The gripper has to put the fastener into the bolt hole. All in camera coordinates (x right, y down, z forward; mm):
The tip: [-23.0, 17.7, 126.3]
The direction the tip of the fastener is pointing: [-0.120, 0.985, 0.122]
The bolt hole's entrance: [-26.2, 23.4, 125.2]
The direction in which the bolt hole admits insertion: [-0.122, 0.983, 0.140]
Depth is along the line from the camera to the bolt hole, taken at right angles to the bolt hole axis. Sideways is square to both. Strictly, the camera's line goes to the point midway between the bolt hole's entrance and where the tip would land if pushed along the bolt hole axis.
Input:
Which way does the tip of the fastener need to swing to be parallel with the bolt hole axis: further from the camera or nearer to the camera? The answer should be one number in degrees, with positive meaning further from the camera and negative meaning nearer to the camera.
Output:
+1

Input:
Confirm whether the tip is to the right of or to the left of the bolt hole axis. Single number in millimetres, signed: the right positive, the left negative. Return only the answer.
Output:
+2.8

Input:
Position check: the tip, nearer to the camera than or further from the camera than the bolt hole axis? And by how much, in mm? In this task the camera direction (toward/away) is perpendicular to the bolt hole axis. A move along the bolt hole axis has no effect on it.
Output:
1.4 mm further
